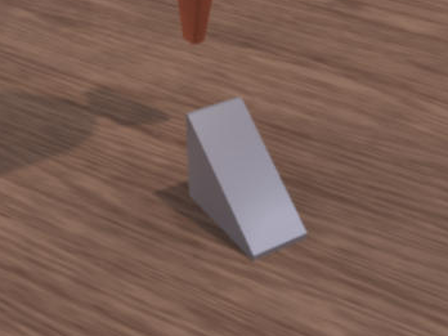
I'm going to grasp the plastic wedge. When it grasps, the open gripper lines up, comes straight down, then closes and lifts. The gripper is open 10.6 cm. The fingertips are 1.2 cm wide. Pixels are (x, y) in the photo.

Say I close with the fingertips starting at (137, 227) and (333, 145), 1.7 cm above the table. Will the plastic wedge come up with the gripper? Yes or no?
Yes
